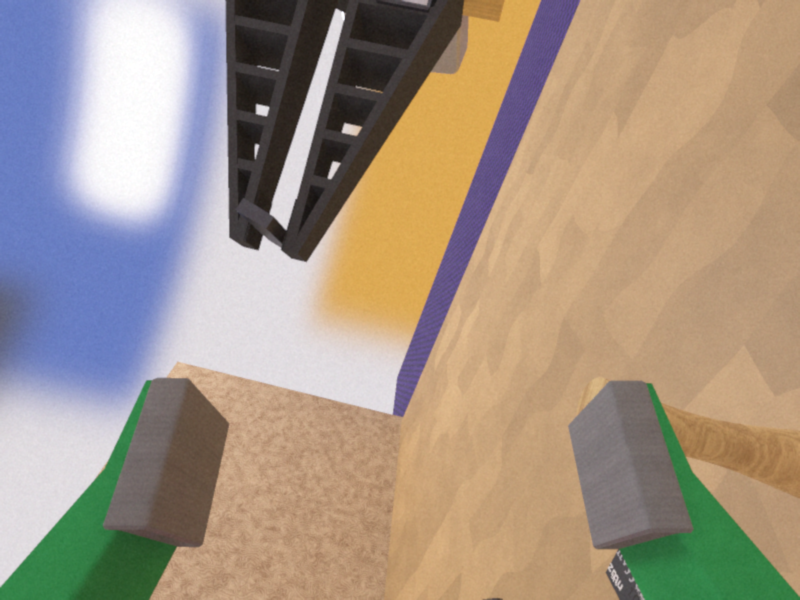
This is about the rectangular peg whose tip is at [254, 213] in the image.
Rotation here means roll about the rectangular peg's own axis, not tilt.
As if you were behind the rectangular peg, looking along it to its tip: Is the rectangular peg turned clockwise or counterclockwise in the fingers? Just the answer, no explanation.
Counterclockwise
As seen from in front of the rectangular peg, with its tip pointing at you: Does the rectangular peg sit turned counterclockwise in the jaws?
No
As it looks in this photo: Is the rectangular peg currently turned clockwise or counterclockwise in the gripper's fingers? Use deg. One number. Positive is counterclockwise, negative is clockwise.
-18
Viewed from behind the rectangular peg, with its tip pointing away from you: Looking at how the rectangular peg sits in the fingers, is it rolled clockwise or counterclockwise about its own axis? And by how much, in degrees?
Counterclockwise, 18°
